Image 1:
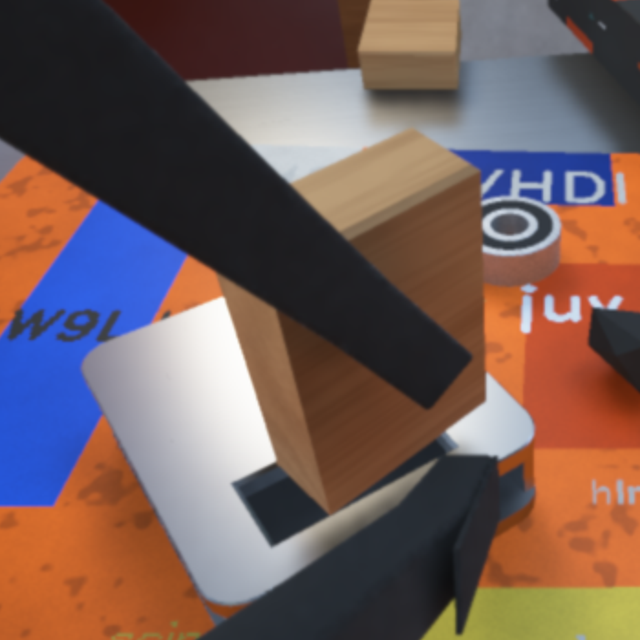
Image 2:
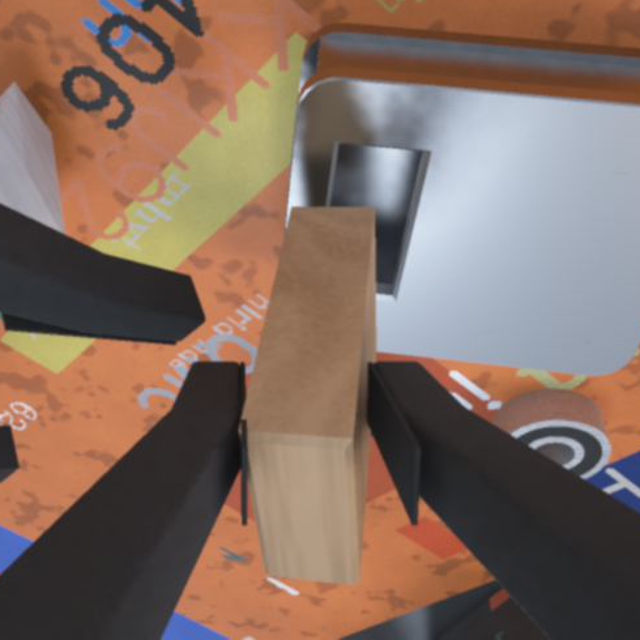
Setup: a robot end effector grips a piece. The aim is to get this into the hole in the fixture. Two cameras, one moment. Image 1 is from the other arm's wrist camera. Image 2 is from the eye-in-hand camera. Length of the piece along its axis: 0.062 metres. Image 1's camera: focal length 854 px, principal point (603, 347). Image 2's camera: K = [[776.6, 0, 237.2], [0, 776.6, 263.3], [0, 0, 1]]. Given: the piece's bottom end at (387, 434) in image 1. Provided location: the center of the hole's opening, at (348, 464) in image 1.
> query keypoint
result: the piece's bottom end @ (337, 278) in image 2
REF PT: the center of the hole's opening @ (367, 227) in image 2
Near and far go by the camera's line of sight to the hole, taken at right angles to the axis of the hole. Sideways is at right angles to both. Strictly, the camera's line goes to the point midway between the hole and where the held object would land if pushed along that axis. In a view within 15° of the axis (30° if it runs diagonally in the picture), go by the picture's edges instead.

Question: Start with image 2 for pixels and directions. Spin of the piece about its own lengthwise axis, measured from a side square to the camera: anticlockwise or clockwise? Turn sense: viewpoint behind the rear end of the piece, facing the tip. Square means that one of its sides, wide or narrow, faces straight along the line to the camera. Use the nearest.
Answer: anticlockwise
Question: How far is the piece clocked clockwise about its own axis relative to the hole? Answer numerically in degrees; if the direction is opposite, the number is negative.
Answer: -9
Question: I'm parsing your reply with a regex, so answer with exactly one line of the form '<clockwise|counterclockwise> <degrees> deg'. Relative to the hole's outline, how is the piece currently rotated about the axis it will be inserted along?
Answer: counterclockwise 9 deg
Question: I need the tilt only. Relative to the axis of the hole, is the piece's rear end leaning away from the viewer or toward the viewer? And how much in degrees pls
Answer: toward, 1°
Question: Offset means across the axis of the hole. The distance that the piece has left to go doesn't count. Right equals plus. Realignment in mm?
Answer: 6.8 mm
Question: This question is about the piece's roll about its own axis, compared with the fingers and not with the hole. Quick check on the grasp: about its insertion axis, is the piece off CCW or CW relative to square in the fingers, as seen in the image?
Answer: CCW
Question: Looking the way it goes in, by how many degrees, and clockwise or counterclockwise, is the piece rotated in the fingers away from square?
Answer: It's rotated 7° counterclockwise away from square.
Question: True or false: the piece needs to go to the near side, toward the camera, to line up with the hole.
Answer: True
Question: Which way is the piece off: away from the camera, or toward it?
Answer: away
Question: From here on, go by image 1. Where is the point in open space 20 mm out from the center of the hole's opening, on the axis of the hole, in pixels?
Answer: (333, 401)
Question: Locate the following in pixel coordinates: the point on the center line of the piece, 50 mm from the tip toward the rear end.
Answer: (357, 251)
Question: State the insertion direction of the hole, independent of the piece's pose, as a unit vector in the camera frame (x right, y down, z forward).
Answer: [-0.05, 0.74, 0.68]
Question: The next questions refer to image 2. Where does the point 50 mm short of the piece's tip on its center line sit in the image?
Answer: (311, 457)
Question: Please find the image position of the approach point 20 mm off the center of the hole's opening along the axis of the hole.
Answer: (368, 285)
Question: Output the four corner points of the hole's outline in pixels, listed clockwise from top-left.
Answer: (338, 145), (426, 154), (392, 298), (318, 290)
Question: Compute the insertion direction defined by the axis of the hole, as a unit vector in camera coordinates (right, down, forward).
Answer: [0.12, -0.65, 0.75]
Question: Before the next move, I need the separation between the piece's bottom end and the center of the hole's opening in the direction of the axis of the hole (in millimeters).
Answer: 10.0 mm
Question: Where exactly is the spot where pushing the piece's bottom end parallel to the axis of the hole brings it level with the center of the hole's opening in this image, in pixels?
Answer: (338, 250)
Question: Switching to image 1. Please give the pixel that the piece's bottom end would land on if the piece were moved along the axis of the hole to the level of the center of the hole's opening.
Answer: (392, 464)
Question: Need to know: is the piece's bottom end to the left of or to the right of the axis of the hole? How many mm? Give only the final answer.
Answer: right, 9.1 mm
